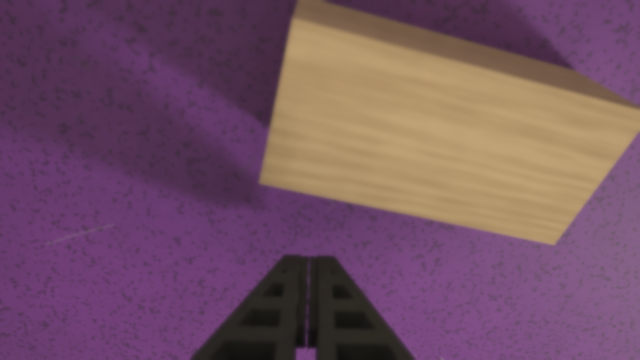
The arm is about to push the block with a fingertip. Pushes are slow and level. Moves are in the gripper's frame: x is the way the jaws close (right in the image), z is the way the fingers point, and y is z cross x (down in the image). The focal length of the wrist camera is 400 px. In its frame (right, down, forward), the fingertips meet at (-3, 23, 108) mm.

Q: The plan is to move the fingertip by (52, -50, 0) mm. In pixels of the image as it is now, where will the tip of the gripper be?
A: (566, 96)

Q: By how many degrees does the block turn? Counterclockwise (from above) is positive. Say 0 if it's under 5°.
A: 30
